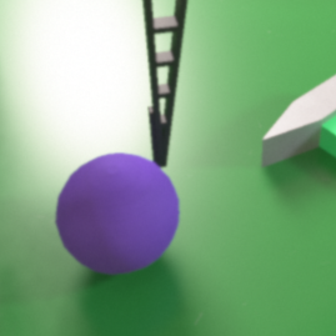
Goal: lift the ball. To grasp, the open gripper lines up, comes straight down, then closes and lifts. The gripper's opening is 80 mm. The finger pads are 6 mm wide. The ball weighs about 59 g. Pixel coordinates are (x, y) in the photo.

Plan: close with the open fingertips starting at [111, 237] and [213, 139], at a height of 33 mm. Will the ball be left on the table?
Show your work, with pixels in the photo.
Way in: a finger hits the ball at [102, 210].
Answer: Yes
